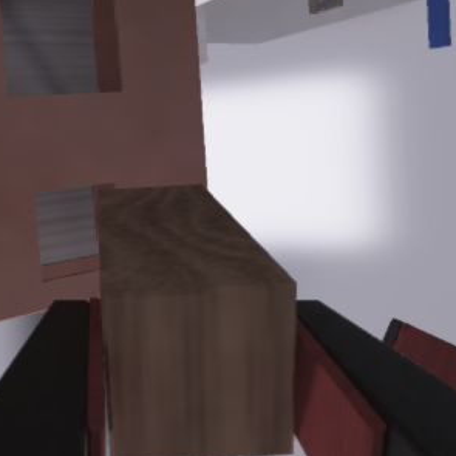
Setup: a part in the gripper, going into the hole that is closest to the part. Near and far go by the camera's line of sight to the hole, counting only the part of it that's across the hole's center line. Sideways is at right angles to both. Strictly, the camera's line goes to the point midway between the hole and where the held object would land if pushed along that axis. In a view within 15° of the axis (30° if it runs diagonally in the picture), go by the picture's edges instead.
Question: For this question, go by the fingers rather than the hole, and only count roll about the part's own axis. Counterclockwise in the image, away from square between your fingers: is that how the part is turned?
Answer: Yes
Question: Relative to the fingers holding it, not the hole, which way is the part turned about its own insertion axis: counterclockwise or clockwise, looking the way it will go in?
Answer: Counterclockwise
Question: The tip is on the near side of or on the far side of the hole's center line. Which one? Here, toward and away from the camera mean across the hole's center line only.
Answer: far side
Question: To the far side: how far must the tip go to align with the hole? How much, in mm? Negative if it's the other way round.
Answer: -3
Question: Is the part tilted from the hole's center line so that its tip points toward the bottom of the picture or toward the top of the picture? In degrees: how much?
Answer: up, 17 degrees
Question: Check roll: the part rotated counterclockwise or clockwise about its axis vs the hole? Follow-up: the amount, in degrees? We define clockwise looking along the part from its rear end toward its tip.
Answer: 0 degrees
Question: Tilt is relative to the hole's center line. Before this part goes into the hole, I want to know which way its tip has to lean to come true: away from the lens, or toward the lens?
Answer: Toward the lens
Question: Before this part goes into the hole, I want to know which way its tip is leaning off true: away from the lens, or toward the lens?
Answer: Away from the lens
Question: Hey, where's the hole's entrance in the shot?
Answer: (79, 230)
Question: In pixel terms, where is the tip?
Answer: (151, 236)
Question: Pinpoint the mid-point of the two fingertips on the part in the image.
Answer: (183, 337)
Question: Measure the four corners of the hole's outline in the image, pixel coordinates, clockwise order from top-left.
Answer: (34, 192), (115, 182), (121, 265), (42, 282)
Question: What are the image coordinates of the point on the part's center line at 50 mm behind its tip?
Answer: (198, 372)
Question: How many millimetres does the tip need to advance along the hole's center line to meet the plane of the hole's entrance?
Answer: 32 mm
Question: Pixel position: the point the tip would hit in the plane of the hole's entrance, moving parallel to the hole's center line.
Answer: (93, 217)
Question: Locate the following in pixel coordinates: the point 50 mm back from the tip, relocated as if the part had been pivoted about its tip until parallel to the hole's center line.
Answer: (350, 297)
